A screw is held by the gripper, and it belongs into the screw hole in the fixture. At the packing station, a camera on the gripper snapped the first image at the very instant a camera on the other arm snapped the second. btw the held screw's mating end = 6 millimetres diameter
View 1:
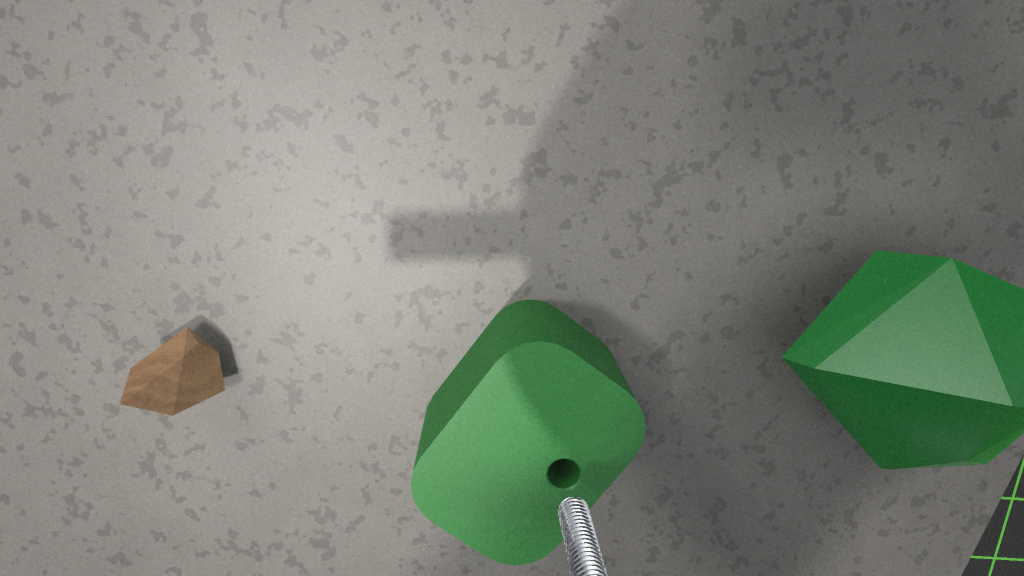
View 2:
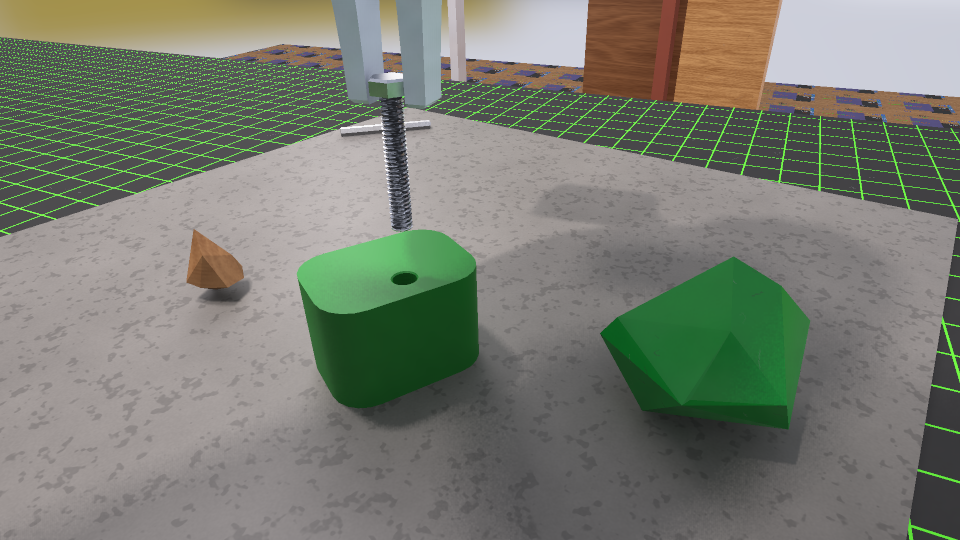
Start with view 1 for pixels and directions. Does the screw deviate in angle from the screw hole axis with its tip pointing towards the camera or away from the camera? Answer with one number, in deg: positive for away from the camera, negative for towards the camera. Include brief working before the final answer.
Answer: If it were straight, the screw would be seen about 33° from end-on
It's seen about 32° from end-on
Its rear end leans 33 - 32 = 1° towards the camera, so its tip points away from the camera
Answer: 1

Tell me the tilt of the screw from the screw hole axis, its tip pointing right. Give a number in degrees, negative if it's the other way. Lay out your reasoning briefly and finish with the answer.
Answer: Tip at [573, 509]
10 mm back along its center line: [580, 540]
If it were straight, that would be at [580, 541]
The difference has a component of 0.6 px right
At about 5.73 px/mm, that's 0.6 / 5.73 = 0.1 mm
Its rear end leans asin(0.1 / 10) = 1° that way, so its tip points left
Answer: -1

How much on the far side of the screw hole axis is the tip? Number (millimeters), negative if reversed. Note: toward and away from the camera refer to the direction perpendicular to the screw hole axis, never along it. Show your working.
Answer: View 1: tip at [573, 509], screw hole at [563, 474]
View 2: tip at [402, 227], screw hole at [404, 277]
Let g be the gap along the axis, d the offset away from view 1's camera, and s the offset to the right in view 1
s ≈ 0.3 mm
In view 1 it looks 6.5 mm out along the axis: 0.5 g + 0.86 d = 6.5
In view 2 it looks 13.7 mm out along the axis: 0.86 g - 0.48 d - 0.17 s = 13.7
Solving: g = 15.3 mm, d = -1.3 mm
Answer: -1.3
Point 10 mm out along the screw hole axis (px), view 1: [569, 500]
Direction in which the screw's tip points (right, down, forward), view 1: [-0.04, -0.22, 0.98]
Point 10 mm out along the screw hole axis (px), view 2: [401, 246]
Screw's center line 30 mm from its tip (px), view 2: [392, 116]
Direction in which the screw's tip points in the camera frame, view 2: [0.00, 0.87, 0.49]
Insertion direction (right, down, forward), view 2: [0.02, 0.86, 0.51]
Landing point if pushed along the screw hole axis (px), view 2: [407, 275]
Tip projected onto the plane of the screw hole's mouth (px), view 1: [564, 468]

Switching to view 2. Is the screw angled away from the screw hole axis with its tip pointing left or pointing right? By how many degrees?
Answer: Left, 1 degree
